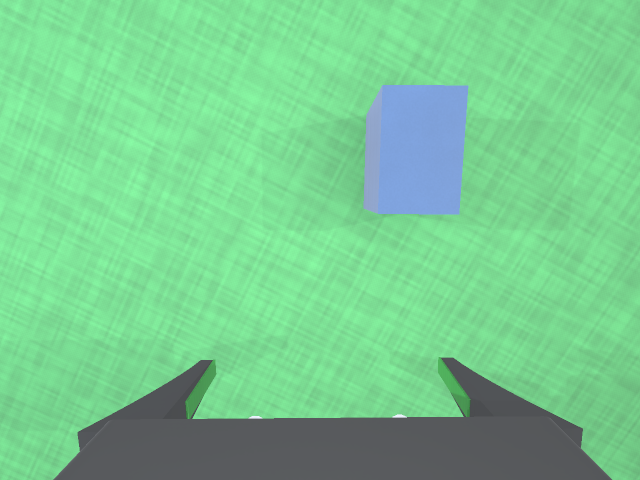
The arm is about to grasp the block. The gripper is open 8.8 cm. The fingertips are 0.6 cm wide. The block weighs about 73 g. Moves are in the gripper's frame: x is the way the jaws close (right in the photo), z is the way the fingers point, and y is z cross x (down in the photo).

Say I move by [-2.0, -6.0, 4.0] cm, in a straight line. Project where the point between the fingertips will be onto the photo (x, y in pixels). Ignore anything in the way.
[283, 209]

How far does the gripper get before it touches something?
About 6.6 cm

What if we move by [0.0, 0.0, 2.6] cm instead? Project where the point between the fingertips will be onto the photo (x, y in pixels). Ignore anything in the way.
[326, 337]

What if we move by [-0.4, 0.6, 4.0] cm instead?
[318, 337]

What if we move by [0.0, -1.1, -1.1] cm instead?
[326, 353]

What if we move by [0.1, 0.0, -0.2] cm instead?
[328, 367]

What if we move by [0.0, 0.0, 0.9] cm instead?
[326, 355]

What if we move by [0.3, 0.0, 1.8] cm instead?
[331, 344]

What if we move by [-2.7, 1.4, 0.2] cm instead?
[261, 395]

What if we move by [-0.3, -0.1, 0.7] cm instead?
[319, 355]
